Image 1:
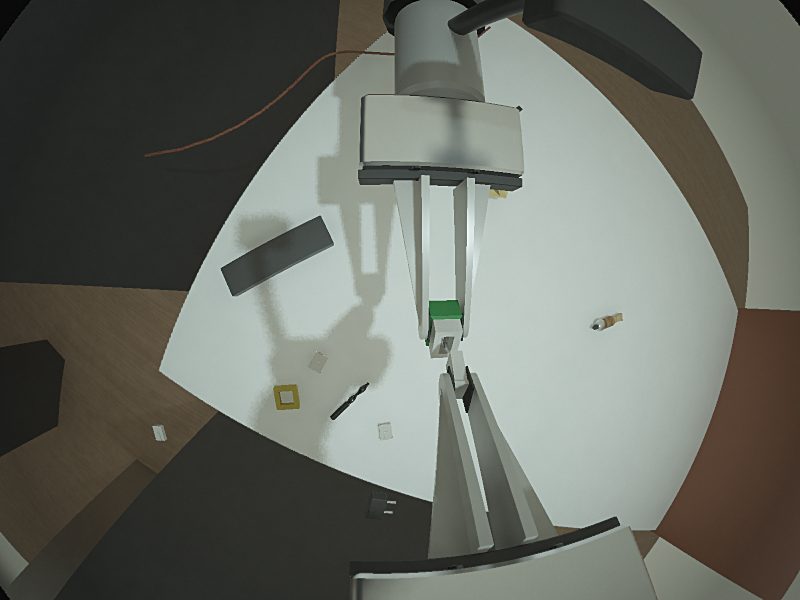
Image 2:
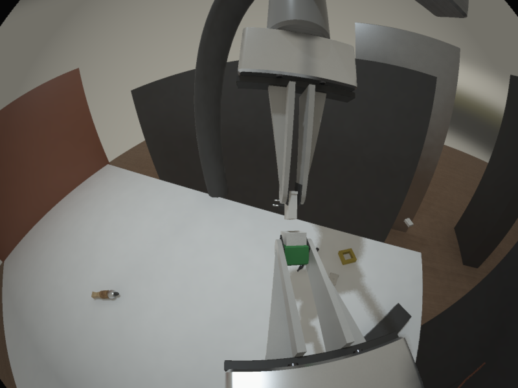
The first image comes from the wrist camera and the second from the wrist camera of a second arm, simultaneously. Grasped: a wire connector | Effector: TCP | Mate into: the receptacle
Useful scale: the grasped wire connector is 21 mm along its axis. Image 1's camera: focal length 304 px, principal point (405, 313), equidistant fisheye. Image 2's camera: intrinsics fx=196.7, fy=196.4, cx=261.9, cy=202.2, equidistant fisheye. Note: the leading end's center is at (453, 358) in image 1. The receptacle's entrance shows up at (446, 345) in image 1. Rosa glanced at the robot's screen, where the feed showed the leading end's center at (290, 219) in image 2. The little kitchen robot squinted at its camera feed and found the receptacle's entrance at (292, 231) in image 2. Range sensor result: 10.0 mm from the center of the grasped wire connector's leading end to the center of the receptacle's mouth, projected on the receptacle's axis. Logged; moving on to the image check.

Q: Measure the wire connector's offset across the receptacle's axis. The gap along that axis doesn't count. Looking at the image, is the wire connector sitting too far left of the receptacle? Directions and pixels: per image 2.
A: Yes
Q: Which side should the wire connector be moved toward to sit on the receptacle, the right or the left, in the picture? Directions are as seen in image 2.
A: right
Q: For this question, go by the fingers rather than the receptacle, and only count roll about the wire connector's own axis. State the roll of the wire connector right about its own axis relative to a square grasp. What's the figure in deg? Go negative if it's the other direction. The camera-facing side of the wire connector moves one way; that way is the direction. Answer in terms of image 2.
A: 0
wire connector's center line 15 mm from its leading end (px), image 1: (457, 381)
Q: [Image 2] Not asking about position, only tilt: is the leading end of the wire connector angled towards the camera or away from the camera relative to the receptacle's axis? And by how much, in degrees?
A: 3° towards
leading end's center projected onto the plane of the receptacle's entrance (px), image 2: (290, 231)
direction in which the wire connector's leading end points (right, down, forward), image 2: [-0.04, 0.99, -0.12]
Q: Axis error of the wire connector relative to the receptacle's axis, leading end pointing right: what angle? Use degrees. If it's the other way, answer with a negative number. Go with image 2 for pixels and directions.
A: -2
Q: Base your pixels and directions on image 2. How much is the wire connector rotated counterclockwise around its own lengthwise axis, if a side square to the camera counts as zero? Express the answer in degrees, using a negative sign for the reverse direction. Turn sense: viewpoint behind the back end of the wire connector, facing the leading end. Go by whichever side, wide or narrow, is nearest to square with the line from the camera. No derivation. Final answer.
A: 13
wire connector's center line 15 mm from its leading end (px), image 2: (290, 200)
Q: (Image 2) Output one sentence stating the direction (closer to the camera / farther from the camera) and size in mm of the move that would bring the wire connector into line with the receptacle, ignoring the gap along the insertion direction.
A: Move it 1.8 mm farther from the camera.
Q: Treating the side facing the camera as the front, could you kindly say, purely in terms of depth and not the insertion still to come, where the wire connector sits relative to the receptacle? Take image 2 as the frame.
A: In front of it
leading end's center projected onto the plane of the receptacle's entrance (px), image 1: (450, 343)
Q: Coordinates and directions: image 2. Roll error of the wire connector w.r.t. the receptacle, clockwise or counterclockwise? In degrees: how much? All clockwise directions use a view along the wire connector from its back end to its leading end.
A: 0°
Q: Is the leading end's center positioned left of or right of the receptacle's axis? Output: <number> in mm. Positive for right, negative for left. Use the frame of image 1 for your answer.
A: 2.7
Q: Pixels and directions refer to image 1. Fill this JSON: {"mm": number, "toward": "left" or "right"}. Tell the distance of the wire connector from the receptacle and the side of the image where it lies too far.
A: {"mm": 2.7, "toward": "right"}
